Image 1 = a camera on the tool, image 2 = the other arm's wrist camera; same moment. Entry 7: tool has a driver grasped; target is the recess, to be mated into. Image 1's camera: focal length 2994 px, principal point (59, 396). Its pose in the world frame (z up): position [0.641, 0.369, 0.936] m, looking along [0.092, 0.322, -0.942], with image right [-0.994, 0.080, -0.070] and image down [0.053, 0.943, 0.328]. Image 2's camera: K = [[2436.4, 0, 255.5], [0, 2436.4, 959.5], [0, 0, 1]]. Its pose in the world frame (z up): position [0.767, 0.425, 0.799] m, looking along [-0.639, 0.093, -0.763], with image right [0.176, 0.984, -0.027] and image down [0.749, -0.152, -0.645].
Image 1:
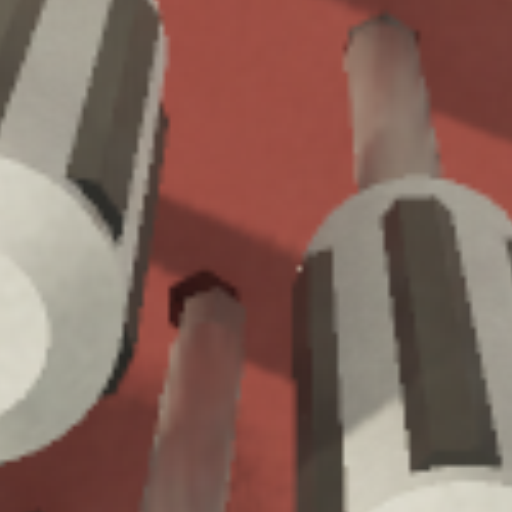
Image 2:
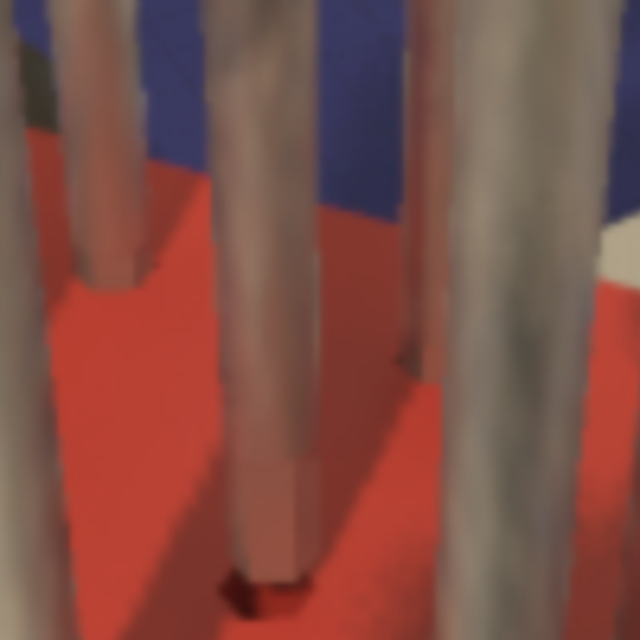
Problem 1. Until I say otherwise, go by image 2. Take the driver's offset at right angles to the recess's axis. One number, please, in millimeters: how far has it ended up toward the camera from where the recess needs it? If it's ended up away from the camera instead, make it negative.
-1.0 mm
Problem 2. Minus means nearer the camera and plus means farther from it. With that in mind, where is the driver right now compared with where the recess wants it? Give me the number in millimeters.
+1.0 mm
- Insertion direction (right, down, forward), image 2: [0.03, 0.65, 0.76]
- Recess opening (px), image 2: (266, 589)
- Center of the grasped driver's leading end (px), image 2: (273, 558)
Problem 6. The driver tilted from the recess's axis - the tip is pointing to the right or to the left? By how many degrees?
0°
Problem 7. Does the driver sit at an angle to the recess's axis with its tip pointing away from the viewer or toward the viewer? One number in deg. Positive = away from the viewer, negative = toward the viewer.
2
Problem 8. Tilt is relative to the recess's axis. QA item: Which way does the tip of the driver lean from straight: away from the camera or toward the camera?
The tip leans 2° away from the camera.
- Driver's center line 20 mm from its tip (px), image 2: (266, 291)
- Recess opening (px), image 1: (203, 306)
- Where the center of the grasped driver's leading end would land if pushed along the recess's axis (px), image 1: (213, 313)
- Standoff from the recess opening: 1.7 mm
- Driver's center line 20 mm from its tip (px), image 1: (200, 398)
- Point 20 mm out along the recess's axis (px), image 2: (258, 321)
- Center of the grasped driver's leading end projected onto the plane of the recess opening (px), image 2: (274, 578)
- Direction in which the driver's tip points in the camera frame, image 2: [0.02, 0.62, 0.78]
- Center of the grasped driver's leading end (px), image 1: (213, 319)
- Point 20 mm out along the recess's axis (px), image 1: (196, 384)
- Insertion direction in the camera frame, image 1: [0.07, -0.33, 0.94]
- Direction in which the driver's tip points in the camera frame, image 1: [0.10, -0.33, 0.94]
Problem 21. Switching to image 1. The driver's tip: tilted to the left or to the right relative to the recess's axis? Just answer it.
Right
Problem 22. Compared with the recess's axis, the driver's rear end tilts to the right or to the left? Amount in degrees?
2° left
